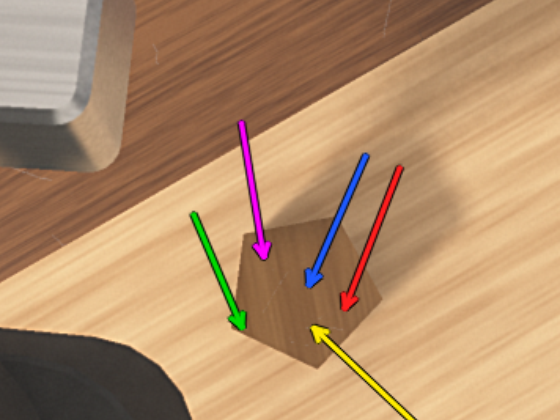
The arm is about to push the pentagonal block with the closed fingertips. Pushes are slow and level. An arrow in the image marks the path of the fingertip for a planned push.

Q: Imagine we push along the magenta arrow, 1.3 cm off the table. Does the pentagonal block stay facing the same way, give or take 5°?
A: No.

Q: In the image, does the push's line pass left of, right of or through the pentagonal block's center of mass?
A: Left of it

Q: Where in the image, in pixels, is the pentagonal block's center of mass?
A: [303, 288]

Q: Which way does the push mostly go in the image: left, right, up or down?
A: down

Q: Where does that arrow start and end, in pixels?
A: From [241, 122] to [263, 257]
